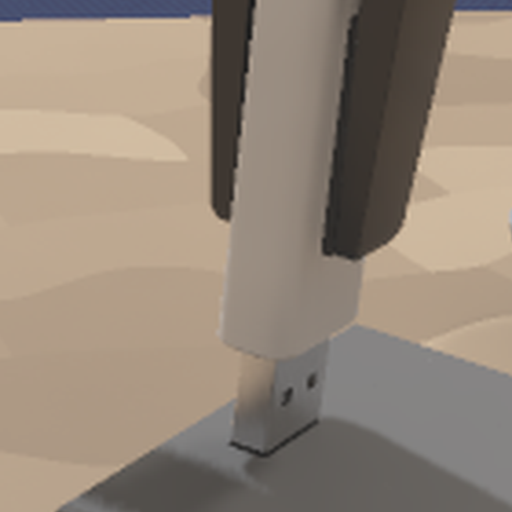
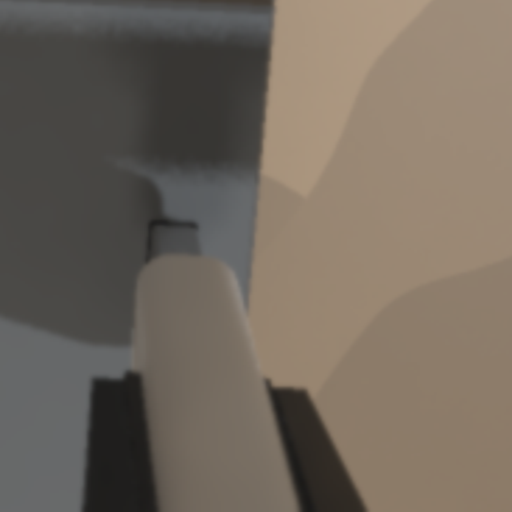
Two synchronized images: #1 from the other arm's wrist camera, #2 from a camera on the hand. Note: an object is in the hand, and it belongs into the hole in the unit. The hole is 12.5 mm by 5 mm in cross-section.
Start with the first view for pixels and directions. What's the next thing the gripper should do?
It's lined up and straight, so guide it straight in.
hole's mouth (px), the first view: (275, 431)
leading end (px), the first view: (275, 429)
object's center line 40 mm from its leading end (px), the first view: (320, 79)
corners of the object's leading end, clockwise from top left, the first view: (229, 441), (285, 405), (320, 418), (265, 455)
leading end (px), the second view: (170, 280)
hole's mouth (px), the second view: (169, 278)
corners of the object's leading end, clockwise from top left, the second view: (152, 224), (197, 226), (188, 335), (143, 333)
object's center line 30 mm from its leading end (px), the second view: (203, 469)
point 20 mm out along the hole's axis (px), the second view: (190, 392)
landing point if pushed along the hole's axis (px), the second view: (170, 279)
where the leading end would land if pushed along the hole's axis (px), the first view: (275, 431)
